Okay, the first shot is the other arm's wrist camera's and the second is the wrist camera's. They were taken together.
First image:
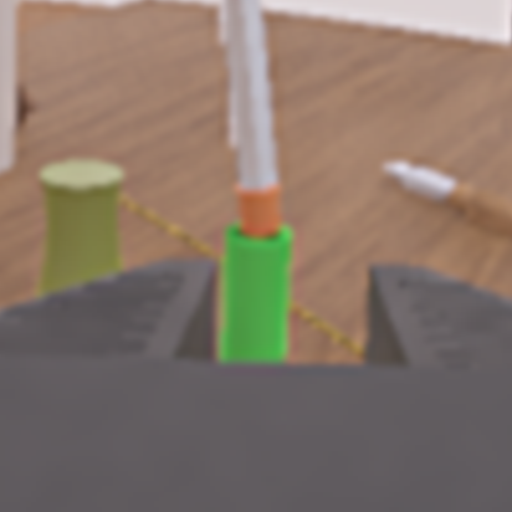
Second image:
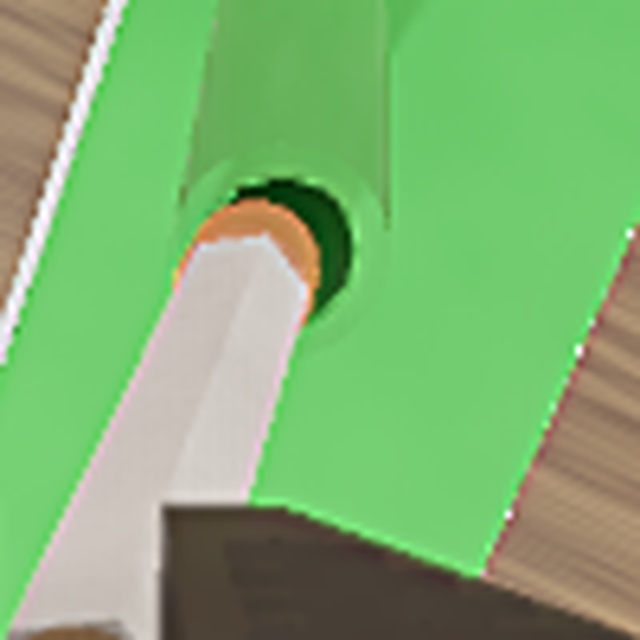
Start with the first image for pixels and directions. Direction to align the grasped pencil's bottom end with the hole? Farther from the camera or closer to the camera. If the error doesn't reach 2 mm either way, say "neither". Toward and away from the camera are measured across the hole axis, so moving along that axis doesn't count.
neither
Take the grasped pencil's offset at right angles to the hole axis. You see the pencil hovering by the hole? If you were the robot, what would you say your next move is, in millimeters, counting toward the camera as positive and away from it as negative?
-2 mm
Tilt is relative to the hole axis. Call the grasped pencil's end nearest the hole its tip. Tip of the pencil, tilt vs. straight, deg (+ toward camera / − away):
-3°
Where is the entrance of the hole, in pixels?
(258, 232)
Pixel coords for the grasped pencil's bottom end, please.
(261, 231)
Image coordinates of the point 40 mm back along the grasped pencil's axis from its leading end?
(243, 39)
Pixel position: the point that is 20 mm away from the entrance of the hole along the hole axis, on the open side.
(262, 138)
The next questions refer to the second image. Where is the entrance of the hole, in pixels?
(279, 254)
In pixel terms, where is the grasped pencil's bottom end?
(253, 265)
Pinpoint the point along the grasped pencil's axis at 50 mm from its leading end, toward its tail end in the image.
(175, 463)
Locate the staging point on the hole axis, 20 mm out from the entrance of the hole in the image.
(269, 363)
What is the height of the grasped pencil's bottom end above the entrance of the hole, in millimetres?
1 mm
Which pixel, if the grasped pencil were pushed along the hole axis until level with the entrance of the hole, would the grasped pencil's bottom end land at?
(253, 261)
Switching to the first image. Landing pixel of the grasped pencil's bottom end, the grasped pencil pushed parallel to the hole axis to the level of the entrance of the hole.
(261, 235)
